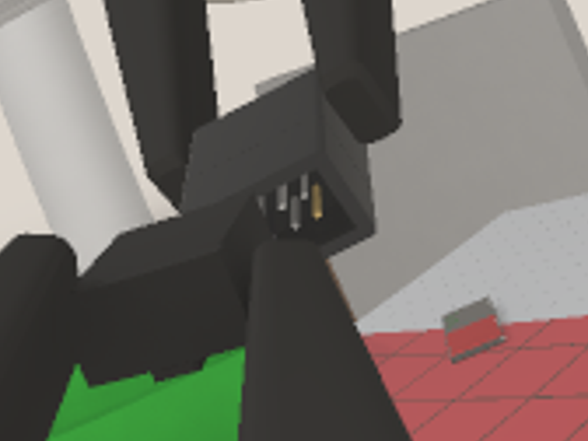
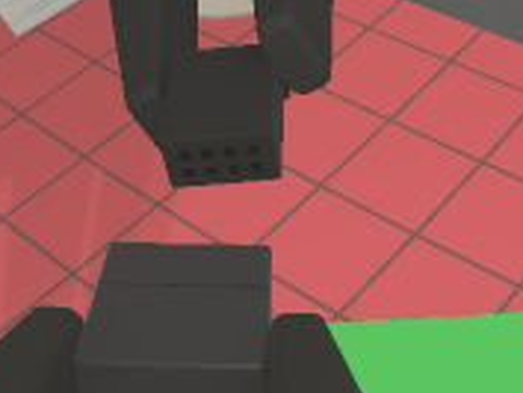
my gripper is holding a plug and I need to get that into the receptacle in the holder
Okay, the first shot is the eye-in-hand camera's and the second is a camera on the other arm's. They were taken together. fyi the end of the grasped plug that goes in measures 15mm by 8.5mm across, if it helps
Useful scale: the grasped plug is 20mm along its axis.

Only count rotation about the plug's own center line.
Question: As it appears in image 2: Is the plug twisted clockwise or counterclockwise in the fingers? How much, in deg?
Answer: Clockwise, 21 degrees
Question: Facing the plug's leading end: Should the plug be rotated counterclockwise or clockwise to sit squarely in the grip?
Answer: Counterclockwise
